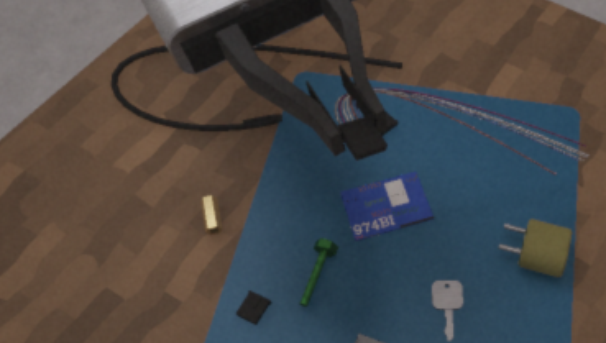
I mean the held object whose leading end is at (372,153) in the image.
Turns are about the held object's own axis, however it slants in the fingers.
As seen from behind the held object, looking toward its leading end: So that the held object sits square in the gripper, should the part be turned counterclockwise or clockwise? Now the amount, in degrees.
Clockwise, 18°
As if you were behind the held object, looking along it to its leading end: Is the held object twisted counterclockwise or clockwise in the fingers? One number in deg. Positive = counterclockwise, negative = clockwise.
18
